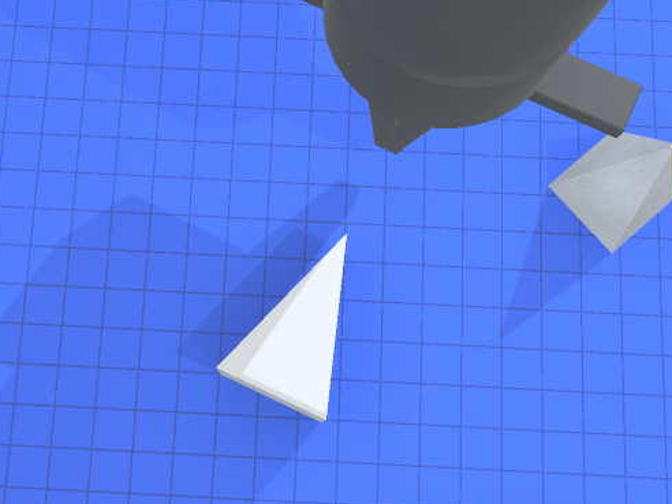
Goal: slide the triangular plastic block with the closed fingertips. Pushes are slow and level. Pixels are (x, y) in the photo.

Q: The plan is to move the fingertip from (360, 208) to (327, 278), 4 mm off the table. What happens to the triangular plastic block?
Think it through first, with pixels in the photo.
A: In the photo, it goes mostly down.
The center of mass is at (295, 343). Projected to the push's height, it's at (294, 347).
The push's line passes through the center of mass.
Pushing down, through the center of mass, slides it with almost no turn.
Answer: It slides along with almost no turn.
